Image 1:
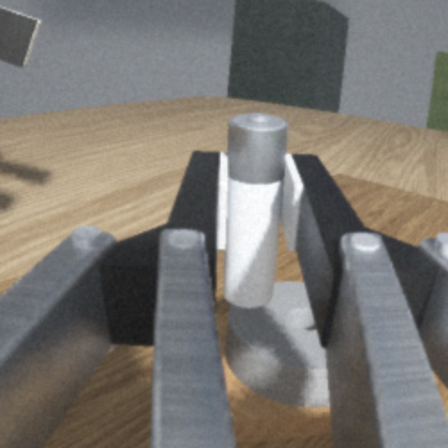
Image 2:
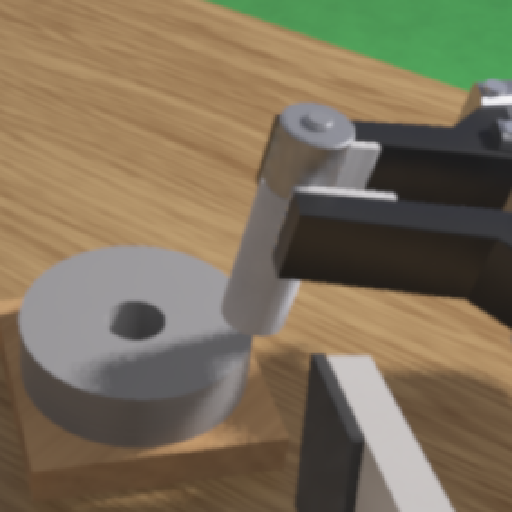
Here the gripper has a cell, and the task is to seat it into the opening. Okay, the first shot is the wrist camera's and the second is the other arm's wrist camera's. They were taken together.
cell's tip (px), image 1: (247, 293)
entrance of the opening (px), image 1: (306, 318)
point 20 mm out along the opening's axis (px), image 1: (315, 269)
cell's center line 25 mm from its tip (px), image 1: (253, 215)
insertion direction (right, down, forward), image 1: [-0.09, 0.96, 0.26]
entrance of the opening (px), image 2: (135, 320)
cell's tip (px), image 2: (252, 314)
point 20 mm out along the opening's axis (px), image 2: (139, 255)
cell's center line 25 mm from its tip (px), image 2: (282, 226)
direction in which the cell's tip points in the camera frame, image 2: [-0.13, 0.66, 0.74]
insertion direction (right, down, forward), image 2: [0.00, 0.71, 0.71]
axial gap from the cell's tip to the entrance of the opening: 22.2 mm
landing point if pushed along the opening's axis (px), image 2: (241, 387)
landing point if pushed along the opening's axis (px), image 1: (240, 354)
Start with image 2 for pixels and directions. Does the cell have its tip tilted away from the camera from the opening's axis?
yes
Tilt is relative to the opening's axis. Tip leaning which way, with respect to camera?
Away from the camera.
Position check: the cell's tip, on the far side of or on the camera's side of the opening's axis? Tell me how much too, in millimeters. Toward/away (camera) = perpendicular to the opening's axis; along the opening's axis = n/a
20.1 mm to the camera's side
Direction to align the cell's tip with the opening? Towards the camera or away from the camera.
away
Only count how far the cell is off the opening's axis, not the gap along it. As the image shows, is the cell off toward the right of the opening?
Yes
